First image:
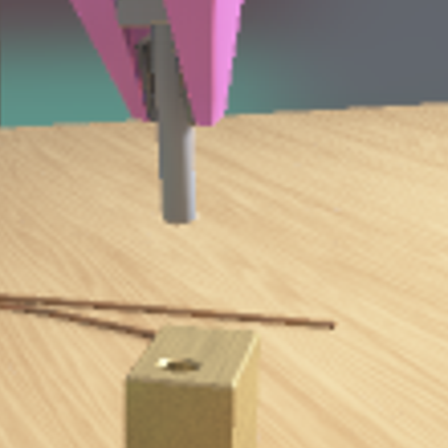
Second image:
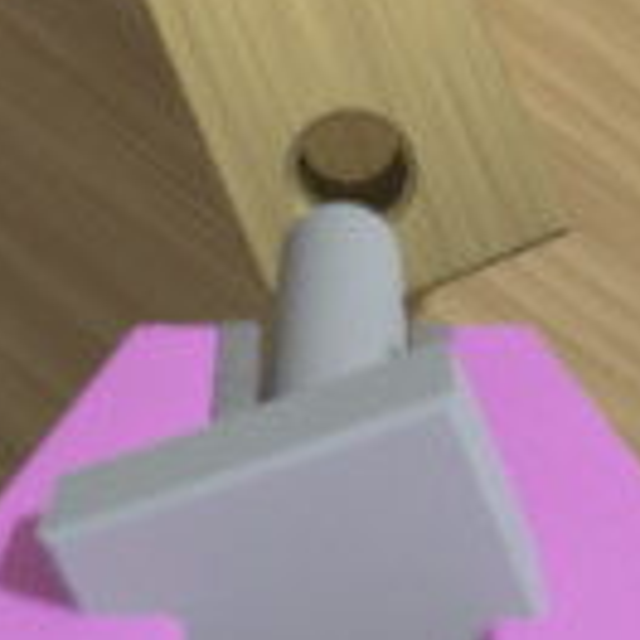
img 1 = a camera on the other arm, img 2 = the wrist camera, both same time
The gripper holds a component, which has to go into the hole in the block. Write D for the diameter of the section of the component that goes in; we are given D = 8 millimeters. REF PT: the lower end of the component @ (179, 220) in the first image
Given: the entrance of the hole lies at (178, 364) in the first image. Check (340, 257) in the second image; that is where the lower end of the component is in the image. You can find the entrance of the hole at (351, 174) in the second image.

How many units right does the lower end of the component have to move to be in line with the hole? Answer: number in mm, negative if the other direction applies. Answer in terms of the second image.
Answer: 1.0
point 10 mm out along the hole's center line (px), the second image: (352, 196)
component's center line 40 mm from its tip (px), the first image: (170, 50)
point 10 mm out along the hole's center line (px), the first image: (179, 325)
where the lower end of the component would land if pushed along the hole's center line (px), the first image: (176, 363)
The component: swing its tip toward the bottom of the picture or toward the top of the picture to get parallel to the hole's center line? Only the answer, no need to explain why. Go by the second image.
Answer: down
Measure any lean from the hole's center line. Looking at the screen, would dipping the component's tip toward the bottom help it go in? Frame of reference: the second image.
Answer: Yes
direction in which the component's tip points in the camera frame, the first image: [0.11, 0.93, 0.36]
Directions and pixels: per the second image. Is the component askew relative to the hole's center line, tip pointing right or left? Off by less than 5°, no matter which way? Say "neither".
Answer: neither
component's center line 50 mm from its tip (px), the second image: (327, 606)
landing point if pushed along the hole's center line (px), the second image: (339, 168)
